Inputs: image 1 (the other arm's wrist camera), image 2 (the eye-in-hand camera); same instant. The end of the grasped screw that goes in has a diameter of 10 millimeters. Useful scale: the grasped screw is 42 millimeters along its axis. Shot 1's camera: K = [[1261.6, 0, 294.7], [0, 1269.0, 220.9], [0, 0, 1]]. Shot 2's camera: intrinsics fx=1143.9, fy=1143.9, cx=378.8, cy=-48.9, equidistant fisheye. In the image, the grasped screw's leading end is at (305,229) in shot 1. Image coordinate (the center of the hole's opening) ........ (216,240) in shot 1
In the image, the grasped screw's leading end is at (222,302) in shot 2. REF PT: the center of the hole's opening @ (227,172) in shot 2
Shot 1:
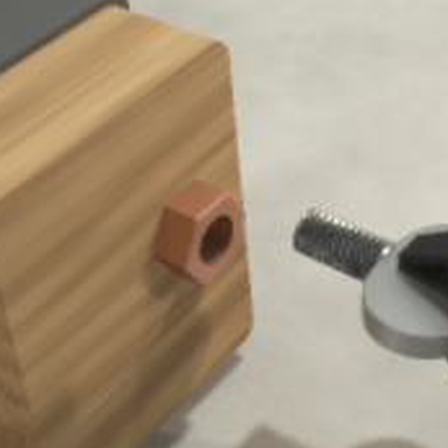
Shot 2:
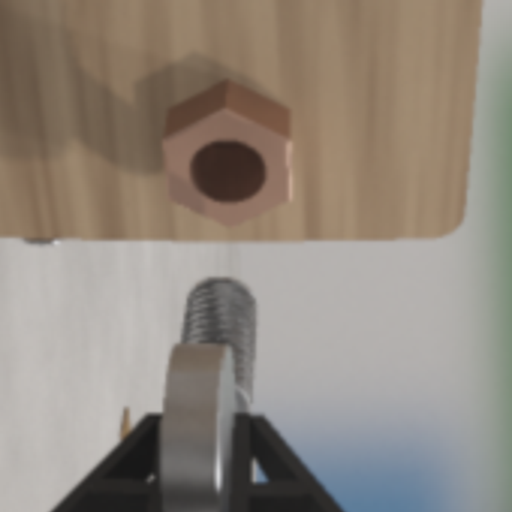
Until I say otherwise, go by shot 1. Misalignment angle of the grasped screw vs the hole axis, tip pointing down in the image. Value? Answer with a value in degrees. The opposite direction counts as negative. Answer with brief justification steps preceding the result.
Tip at (305,229)
20 mm back along its center line: (389,267)
If it were straight, that would be at (390,264)
The difference has a component of 2.5 px down in the image
At about 5.18 px/mm, that's 2.5 / 5.18 = 0.5 mm
Its tail end leans asin(0.5 / 20) = 1° that way, so its tip points up in the image
Answer: -1
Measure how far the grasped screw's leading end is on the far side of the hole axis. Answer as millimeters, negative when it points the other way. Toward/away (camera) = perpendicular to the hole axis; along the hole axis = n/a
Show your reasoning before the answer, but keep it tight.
Shot 1: tip at (305,229), hole at (216,240)
Shot 2: tip at (222,302), hole at (227,172)
Let g be the gap along the axis, d the offset away from shot 1's camera, and s the offset downward in shot 1
s ≈ -8.9 mm
In shot 1 it looks 15.5 mm out along the axis: 0.86 g + 0.52 d + 0.01 s = 15.5
In shot 2 it looks 0.4 mm across the axis (right is positive): -0.66 d - 0.75 s = 0.4
Solving: g = 12.4 mm, d = 9.5 mm
Answer: 9.5
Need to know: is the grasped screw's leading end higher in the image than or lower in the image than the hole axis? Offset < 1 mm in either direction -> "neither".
higher
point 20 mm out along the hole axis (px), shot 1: (298,276)
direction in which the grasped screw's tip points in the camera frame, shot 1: [-0.82, -0.36, 0.45]
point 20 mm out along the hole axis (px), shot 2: (221,263)
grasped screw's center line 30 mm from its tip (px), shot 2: (205,469)
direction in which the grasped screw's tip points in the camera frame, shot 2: [-0.04, -0.40, 0.92]
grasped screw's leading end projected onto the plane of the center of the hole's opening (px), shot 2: (225,245)
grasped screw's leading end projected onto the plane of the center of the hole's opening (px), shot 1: (255,209)
